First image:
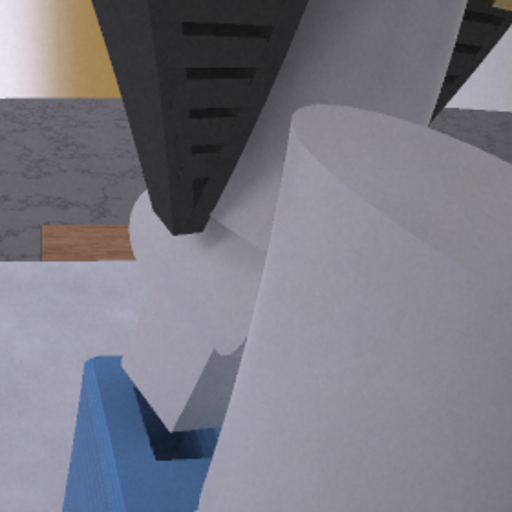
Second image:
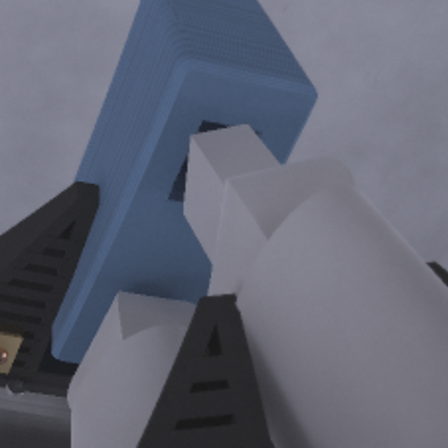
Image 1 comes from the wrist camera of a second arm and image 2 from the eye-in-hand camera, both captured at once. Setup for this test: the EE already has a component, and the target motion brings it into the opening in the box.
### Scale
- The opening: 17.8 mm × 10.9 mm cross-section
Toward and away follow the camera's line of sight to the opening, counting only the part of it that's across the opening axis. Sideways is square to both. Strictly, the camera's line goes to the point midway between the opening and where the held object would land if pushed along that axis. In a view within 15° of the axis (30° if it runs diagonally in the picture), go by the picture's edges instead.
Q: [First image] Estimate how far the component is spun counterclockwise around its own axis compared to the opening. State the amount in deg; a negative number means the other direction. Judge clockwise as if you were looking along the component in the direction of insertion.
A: 17
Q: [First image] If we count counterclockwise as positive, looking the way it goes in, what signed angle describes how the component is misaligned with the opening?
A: 17°
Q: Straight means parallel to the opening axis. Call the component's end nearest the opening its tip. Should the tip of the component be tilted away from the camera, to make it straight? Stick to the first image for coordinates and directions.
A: Yes
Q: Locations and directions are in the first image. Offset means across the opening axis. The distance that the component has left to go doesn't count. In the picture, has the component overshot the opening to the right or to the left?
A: It has overshot to the left.
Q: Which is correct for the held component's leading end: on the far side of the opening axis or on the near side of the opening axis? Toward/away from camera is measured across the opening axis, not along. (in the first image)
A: Far side
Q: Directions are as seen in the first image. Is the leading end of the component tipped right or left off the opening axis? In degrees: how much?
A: 12° left
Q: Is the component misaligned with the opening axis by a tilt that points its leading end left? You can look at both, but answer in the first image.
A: Yes
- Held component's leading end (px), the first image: [169, 396]
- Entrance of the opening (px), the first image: [177, 419]
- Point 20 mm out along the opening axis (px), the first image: [201, 314]
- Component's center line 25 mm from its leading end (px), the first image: [231, 259]
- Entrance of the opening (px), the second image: [213, 168]
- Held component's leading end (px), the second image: [213, 167]
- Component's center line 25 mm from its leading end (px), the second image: [278, 263]
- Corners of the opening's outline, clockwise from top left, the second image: [203, 121], [260, 133], [222, 210], [167, 200]
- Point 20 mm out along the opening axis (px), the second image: [236, 240]
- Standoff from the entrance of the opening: 3.2 mm
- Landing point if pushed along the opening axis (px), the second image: [210, 157]
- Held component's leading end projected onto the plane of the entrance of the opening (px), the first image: [165, 411]
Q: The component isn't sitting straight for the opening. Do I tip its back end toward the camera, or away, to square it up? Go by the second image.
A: Toward
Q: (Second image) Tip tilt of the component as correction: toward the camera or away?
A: As correction, the tip should be tilted 7° away from the camera.
